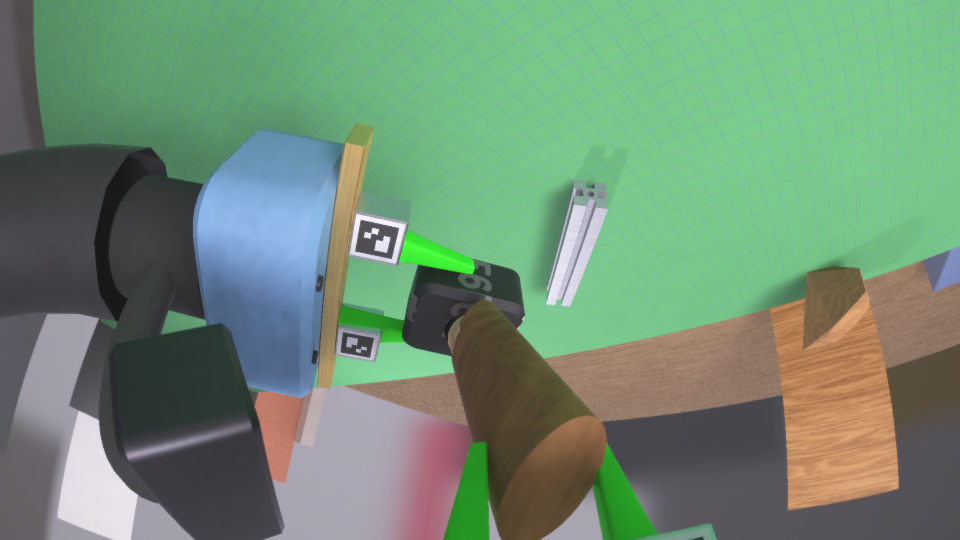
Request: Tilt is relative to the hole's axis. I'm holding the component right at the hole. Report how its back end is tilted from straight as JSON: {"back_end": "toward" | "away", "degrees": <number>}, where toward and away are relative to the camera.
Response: {"back_end": "toward", "degrees": 18}
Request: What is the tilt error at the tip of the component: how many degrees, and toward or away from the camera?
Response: 18° away from the camera
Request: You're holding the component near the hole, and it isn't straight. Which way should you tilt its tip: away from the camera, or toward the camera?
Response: toward
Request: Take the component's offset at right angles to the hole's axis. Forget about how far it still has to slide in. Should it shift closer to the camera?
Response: No
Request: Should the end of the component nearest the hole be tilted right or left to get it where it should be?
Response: right
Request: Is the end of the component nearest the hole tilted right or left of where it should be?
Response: left
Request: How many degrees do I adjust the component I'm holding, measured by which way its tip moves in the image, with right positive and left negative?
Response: 12°
